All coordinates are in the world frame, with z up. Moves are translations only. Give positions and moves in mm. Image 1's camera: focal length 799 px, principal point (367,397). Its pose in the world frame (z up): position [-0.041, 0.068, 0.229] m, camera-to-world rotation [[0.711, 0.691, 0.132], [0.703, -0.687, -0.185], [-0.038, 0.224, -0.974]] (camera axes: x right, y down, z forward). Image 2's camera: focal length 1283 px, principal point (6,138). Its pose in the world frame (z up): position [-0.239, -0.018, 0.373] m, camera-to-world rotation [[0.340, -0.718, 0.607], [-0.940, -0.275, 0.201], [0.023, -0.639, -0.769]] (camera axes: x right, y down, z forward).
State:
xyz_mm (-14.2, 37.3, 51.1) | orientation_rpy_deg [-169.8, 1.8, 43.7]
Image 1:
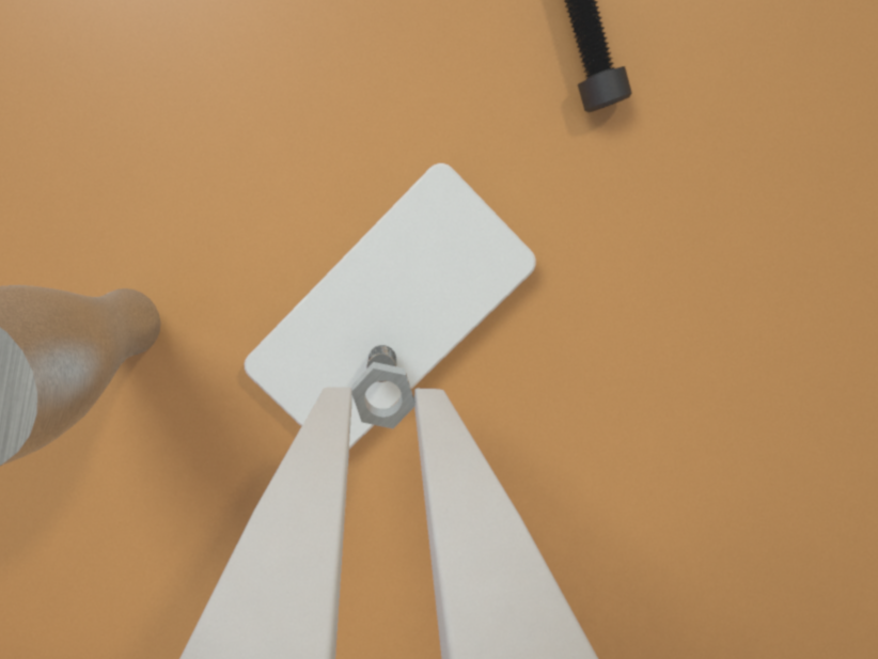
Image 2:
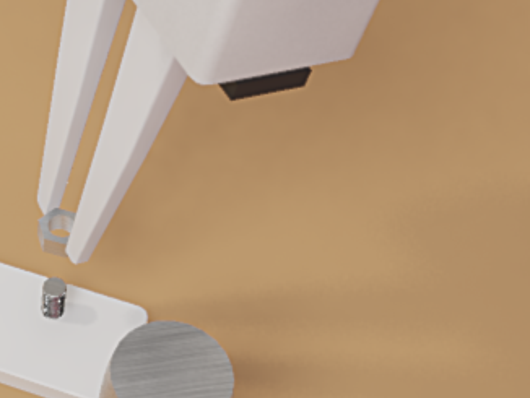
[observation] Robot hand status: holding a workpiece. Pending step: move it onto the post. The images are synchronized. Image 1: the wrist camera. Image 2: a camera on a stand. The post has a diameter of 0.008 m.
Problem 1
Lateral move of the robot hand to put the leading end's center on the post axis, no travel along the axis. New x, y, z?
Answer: (-15.4, 37.3, 51.1)

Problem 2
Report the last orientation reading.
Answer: [-169.8, 1.8, 43.7]
